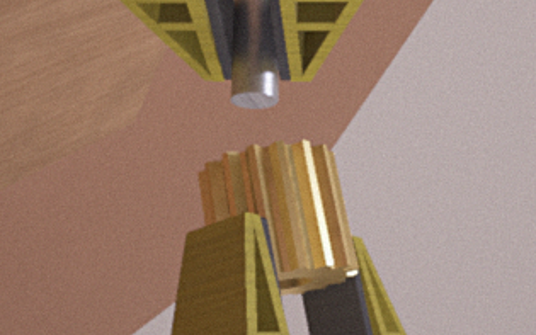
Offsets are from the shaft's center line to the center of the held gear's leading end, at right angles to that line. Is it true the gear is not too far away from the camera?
No

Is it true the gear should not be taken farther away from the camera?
Yes

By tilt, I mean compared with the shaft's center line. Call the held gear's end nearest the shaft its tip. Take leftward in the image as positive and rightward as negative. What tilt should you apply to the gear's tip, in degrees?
-10°

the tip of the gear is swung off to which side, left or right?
left

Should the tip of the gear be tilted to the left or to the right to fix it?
The tip should be tilted to the right.

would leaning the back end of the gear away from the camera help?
yes

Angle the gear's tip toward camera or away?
toward

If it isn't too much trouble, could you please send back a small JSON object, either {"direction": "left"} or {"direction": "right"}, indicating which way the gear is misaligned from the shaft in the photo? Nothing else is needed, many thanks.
{"direction": "right"}
